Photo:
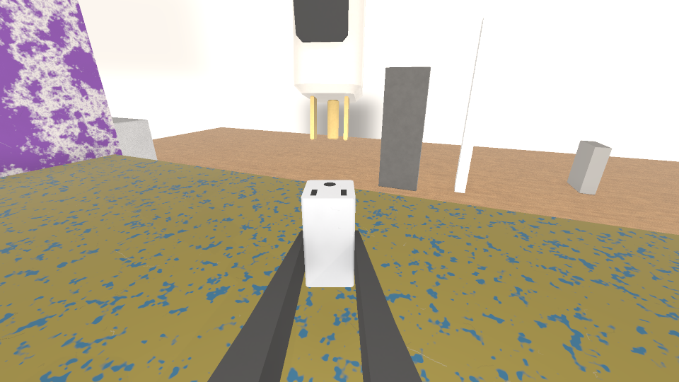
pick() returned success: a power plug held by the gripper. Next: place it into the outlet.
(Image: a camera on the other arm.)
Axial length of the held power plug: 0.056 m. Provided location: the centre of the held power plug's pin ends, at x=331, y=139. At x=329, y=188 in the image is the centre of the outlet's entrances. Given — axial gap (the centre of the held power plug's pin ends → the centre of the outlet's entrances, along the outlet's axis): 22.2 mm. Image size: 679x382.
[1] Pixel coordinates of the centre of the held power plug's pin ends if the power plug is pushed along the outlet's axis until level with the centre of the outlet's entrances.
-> x=331, y=190
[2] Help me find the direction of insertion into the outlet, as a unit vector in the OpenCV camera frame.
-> [0.00, 0.94, 0.34]
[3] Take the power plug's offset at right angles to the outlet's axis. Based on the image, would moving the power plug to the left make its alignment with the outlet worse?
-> No
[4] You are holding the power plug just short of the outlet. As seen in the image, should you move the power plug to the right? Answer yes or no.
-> No
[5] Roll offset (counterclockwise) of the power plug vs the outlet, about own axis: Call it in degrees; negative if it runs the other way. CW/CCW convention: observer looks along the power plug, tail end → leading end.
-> -4.8
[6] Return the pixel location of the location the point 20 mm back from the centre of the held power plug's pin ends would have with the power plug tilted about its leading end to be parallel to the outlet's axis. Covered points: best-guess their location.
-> x=330, y=86
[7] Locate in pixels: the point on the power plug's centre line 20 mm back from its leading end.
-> x=331, y=87
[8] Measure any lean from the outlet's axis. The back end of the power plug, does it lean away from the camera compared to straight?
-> Yes
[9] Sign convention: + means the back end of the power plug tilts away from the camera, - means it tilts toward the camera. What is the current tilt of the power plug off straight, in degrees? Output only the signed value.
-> +7.6
